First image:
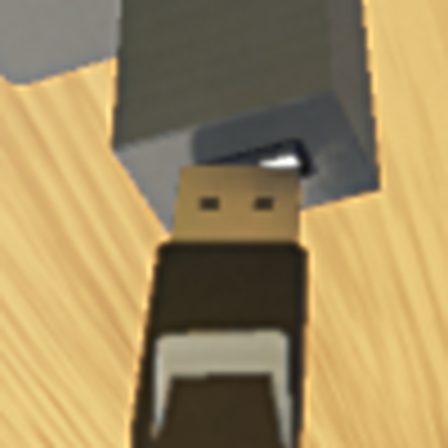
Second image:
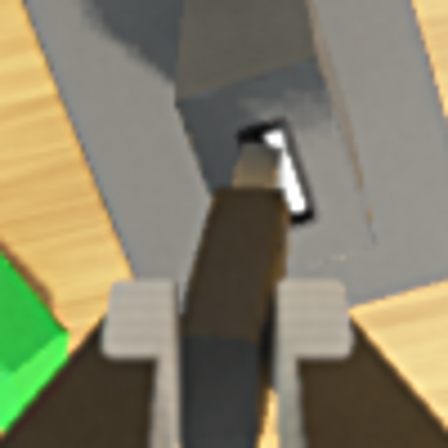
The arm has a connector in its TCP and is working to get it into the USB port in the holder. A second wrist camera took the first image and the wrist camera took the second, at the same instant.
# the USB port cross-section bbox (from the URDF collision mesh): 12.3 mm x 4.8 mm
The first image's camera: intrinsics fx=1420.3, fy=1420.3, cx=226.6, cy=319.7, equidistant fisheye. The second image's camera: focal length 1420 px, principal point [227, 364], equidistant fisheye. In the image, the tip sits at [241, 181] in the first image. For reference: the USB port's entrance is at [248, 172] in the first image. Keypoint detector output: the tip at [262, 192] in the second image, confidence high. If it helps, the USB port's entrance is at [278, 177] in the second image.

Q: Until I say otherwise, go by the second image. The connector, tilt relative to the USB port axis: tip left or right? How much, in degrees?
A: right, 7°

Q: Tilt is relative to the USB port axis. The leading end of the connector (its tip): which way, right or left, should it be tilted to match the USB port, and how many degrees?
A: Left, 7°

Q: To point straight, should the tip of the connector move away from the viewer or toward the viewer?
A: away

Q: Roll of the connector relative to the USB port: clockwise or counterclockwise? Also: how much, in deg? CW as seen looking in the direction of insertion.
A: clockwise, 18°

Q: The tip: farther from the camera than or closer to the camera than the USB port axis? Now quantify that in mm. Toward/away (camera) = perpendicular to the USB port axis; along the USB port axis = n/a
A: farther, 0.5 mm
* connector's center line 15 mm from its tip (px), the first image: [231, 289]
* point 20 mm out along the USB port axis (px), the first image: [250, 331]
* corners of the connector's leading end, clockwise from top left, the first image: [180, 164], [301, 165], [301, 199], [183, 198]
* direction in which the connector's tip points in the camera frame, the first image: [0.07, -0.73, 0.68]
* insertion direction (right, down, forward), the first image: [0.00, -0.81, 0.59]
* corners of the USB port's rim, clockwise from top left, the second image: [240, 134], [282, 121], [315, 219], [275, 231]
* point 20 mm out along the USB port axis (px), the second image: [285, 256]
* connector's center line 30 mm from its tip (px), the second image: [229, 342]
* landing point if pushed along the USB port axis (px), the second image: [262, 182]
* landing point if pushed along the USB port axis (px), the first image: [241, 160]
